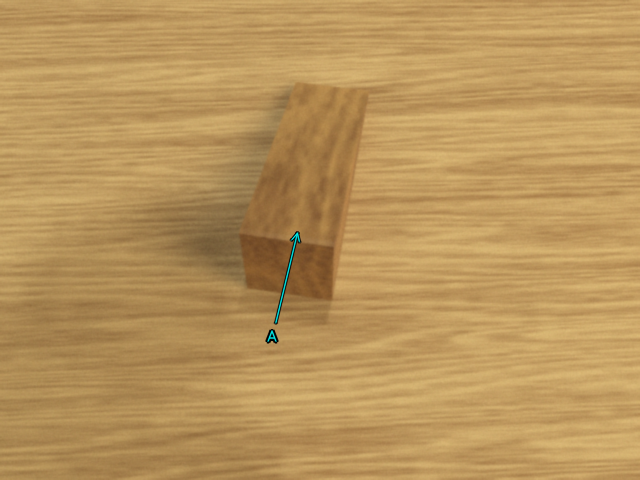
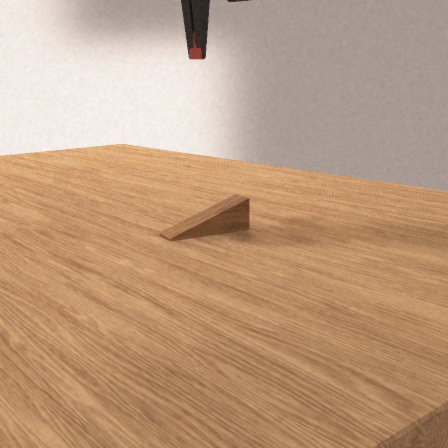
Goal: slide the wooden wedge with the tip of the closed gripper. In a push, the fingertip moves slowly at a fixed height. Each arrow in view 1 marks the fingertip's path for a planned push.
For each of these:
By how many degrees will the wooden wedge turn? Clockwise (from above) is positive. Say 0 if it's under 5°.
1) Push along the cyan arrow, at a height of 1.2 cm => 0
